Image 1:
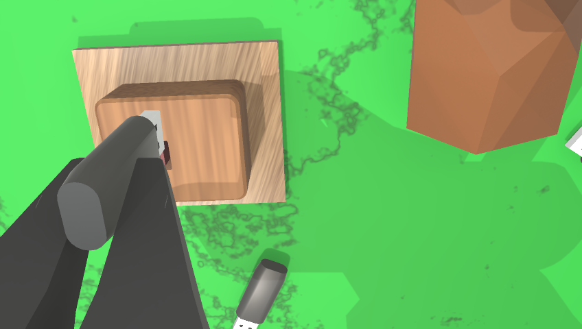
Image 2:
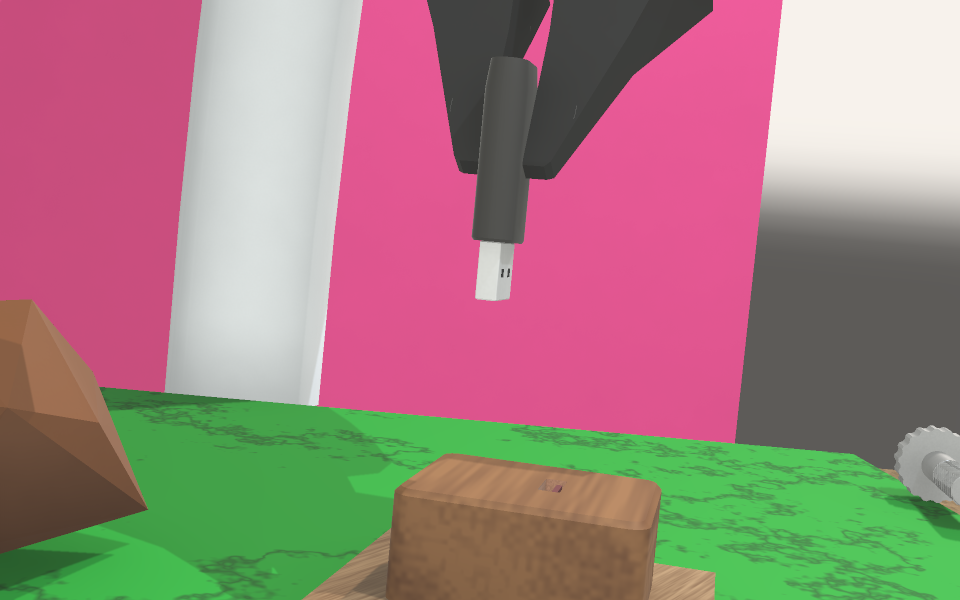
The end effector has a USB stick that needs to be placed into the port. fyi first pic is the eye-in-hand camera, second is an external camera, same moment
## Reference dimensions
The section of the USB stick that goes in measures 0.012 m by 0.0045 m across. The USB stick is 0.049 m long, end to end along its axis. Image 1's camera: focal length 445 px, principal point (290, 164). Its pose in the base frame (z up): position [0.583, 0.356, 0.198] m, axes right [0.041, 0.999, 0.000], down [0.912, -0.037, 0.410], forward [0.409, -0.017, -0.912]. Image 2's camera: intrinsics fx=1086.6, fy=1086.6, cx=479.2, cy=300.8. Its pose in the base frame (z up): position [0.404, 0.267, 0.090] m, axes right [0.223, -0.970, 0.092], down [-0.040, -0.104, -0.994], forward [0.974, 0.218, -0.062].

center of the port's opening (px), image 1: (163, 155)
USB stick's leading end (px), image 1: (154, 130)
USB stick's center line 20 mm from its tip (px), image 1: (132, 157)
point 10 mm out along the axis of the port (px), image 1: (156, 166)
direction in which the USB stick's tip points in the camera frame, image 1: [0.00, -0.41, 0.91]
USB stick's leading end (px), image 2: (492, 299)
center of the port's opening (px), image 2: (552, 485)
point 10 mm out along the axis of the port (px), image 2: (557, 442)
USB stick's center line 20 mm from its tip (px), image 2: (501, 203)
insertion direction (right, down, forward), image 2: [-0.09, 0.99, 0.06]
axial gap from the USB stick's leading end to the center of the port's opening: 43 mm
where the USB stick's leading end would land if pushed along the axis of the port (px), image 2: (473, 502)
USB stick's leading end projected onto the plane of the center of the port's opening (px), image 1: (186, 91)

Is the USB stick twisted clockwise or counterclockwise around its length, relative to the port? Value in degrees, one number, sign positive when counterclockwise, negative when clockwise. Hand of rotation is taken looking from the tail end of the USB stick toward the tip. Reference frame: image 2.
-2

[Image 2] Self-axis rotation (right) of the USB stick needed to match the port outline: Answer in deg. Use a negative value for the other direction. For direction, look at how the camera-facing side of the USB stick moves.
2

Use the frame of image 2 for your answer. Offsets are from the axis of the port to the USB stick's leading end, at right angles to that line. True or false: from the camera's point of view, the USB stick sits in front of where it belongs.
True

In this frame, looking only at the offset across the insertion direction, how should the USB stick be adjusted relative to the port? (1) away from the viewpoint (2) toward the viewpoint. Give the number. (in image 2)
1

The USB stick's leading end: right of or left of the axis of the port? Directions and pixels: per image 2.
left

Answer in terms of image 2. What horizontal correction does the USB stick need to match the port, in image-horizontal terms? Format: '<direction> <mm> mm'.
right 17 mm

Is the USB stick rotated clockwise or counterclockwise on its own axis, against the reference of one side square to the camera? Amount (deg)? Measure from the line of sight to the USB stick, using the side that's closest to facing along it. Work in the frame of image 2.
14° clockwise
